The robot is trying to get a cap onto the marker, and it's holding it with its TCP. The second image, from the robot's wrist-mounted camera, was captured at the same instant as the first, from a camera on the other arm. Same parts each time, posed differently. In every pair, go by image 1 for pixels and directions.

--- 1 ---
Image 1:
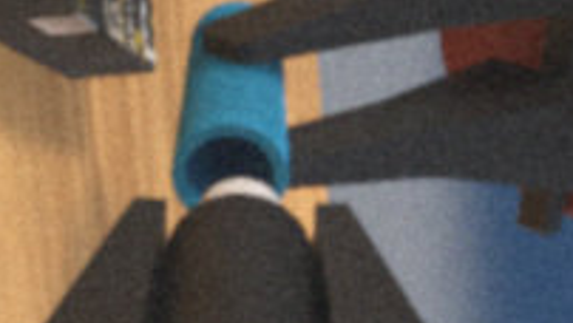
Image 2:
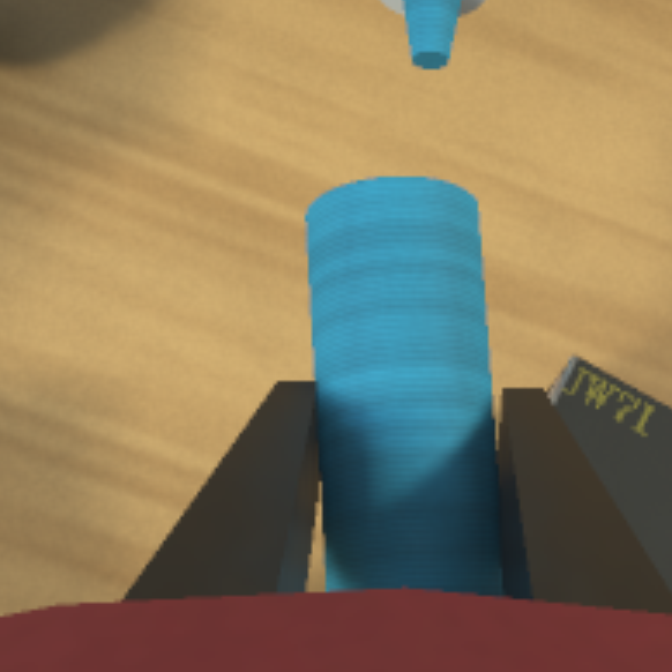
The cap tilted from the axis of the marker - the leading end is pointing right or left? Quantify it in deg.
0°
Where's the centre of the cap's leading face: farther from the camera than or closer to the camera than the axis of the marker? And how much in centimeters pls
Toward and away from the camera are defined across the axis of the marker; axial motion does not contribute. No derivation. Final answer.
0.33 cm farther
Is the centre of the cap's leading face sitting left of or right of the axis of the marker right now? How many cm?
0.16 cm left
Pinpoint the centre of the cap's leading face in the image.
[229, 176]

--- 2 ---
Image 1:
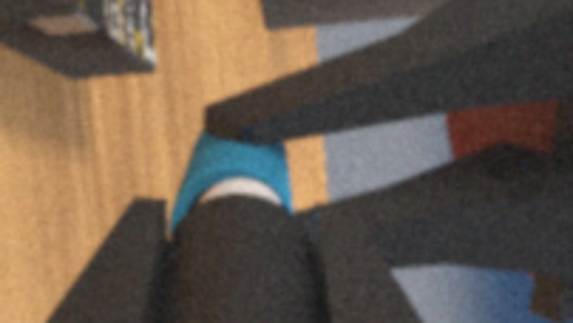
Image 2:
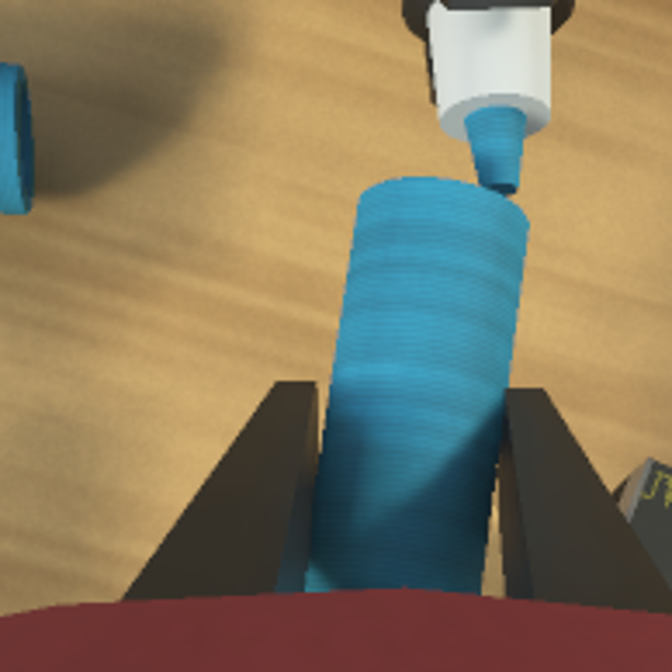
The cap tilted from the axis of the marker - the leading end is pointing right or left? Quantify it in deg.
1° left
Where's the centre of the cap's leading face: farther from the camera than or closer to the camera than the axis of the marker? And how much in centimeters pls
0.54 cm farther
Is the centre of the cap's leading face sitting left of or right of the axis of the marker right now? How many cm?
0.11 cm left
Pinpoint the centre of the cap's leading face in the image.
[231, 229]

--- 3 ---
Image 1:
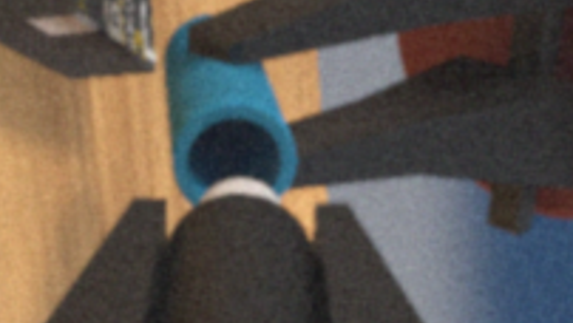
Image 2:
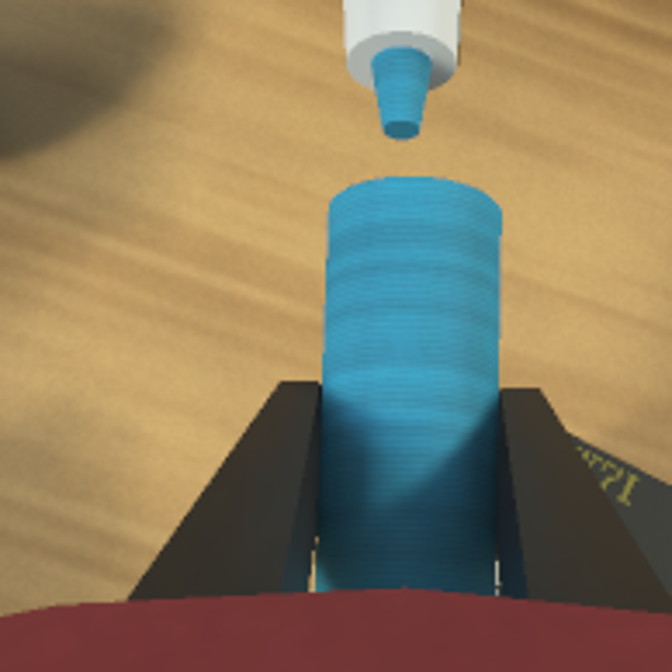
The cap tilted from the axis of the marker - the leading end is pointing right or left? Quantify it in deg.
5° right
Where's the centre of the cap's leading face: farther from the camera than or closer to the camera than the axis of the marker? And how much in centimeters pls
0.14 cm closer
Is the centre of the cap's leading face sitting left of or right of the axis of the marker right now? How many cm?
0.10 cm left
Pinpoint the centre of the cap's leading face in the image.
[234, 163]

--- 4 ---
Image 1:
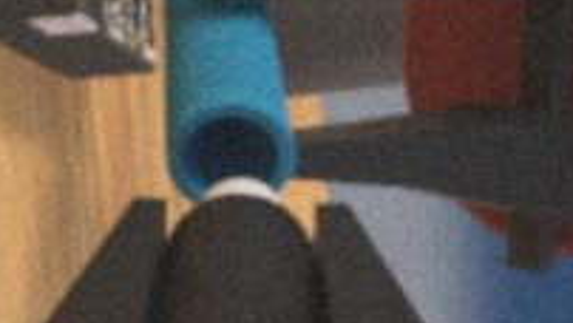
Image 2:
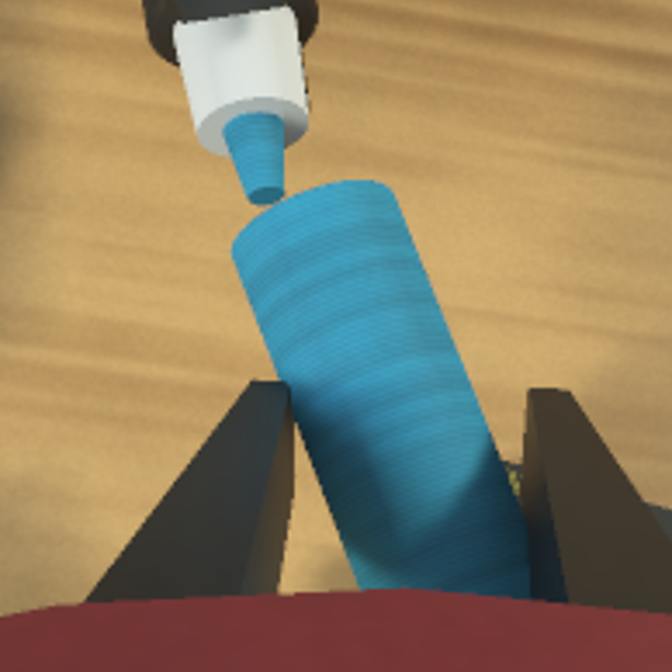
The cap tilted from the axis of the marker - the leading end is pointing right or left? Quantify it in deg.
4° right
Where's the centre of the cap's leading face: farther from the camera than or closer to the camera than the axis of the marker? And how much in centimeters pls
0.38 cm closer
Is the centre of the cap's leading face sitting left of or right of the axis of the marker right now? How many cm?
0.15 cm left
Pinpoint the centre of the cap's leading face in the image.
[230, 160]

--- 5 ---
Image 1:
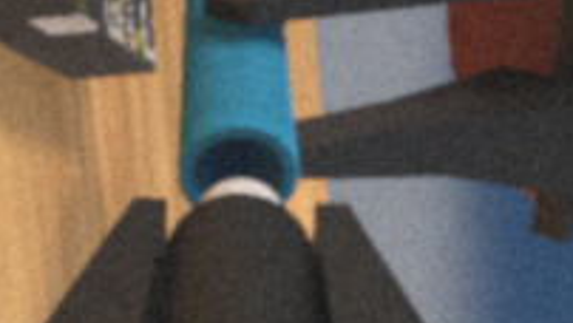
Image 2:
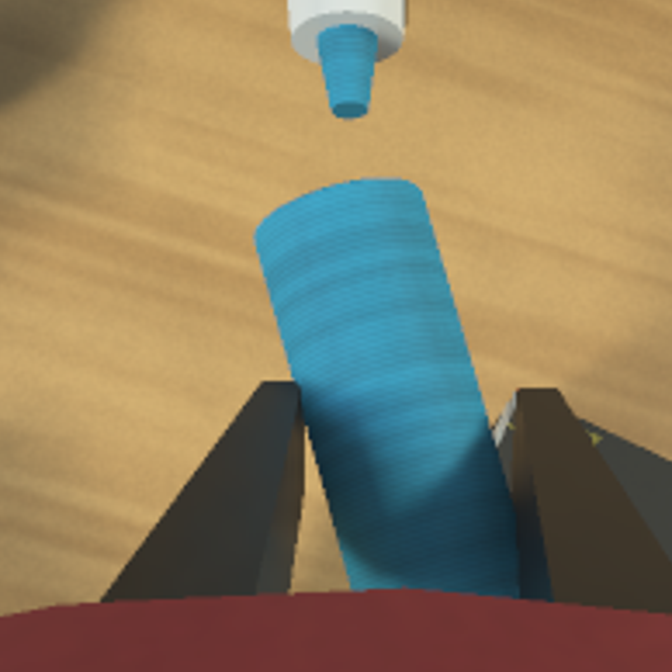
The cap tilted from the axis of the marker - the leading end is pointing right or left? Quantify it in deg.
2° right
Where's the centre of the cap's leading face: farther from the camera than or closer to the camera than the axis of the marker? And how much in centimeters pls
0.15 cm farther
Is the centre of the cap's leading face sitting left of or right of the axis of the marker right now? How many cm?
0.04 cm left
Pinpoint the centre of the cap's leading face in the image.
[238, 176]
